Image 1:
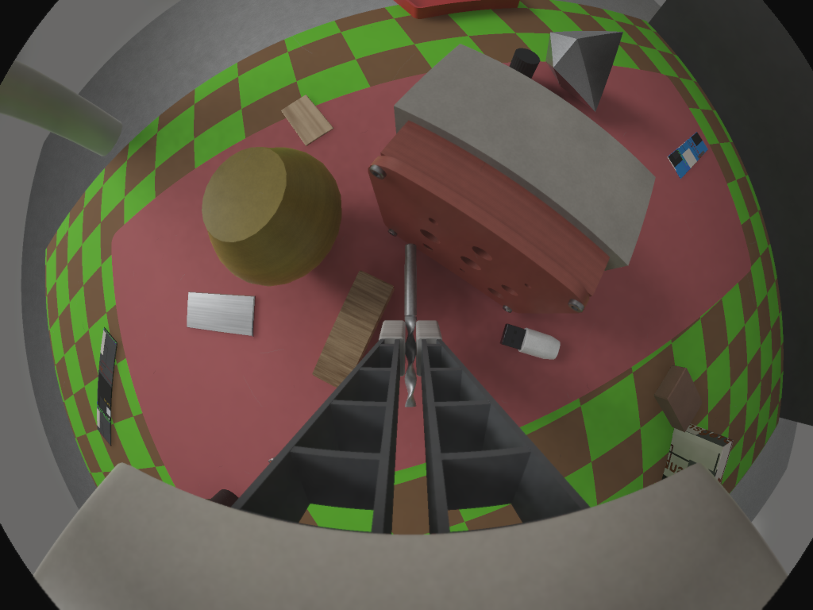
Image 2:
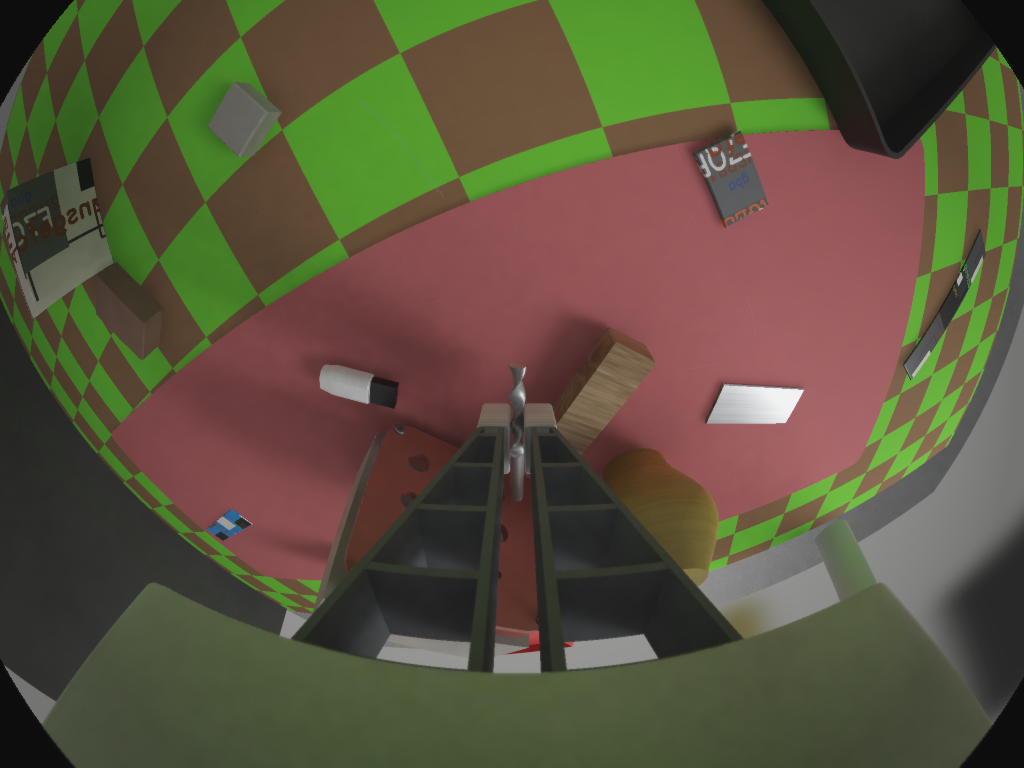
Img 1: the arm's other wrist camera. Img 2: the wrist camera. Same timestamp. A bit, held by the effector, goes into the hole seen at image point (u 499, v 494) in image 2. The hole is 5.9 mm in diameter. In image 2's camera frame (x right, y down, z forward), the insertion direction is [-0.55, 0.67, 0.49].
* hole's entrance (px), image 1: [427, 247]
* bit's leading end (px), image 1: [410, 244]
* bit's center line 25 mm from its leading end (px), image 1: [410, 295]
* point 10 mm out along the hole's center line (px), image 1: [416, 264]
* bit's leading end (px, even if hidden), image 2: [517, 497]
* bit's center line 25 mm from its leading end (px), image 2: [517, 465]
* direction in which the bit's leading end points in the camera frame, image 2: [0.00, 0.76, 0.65]
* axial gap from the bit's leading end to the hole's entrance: 3.7 mm
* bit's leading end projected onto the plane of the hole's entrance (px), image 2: [512, 500]
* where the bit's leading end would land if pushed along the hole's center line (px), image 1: [414, 238]
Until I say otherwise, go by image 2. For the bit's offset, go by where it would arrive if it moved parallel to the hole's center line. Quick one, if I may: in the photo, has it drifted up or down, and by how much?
Down, 6.3 mm
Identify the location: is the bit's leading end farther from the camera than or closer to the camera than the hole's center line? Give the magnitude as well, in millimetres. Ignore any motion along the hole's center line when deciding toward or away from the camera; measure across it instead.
3.9 mm farther
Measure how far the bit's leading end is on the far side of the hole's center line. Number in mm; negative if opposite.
3.9
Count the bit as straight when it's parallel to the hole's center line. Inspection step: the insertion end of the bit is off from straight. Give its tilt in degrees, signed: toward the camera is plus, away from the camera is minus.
-25°
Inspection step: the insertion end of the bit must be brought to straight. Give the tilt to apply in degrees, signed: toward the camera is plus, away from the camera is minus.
25°
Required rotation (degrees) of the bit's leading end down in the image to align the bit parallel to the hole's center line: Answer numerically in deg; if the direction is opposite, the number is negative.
-24
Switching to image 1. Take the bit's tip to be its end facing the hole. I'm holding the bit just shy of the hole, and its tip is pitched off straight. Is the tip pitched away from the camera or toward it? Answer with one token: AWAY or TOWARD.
AWAY
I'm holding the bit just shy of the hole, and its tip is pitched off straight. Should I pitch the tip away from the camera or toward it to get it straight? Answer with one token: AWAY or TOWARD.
TOWARD
